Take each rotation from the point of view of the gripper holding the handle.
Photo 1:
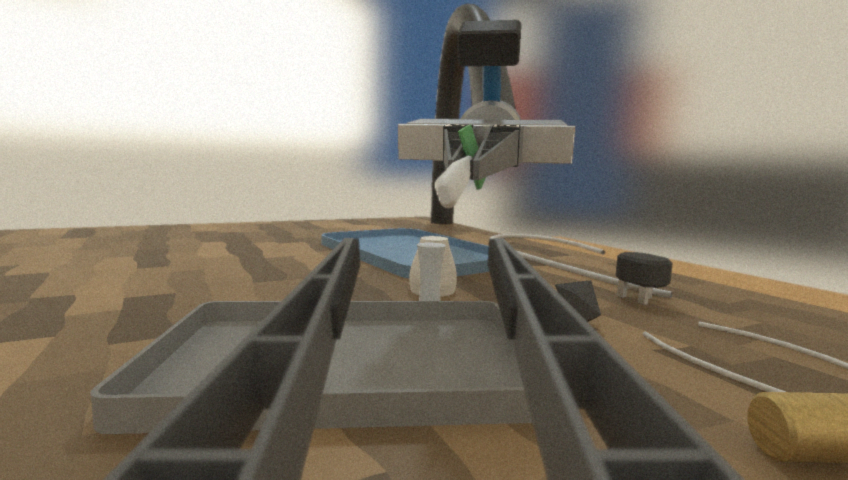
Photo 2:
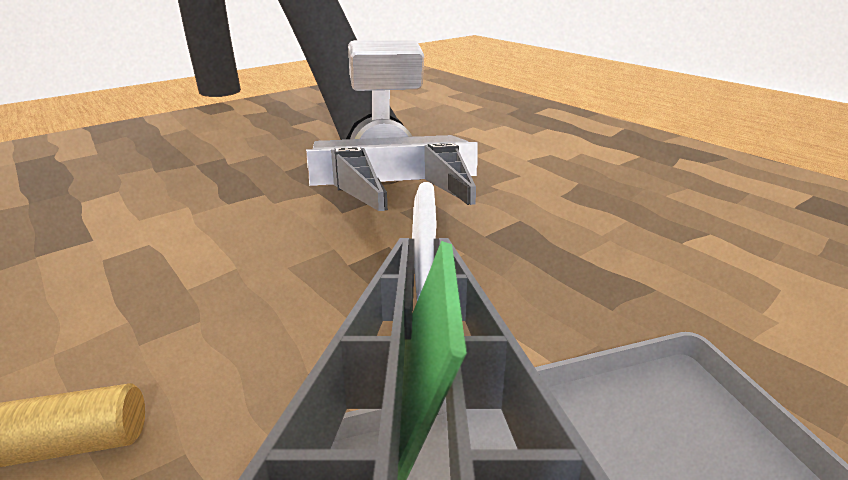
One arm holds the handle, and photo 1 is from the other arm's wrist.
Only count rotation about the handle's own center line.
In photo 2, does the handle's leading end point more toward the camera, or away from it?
away
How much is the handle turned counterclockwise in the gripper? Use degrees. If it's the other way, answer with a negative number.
-19.3
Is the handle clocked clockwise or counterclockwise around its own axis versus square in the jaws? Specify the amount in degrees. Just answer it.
clockwise, 19.3°
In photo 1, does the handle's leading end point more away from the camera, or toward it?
toward
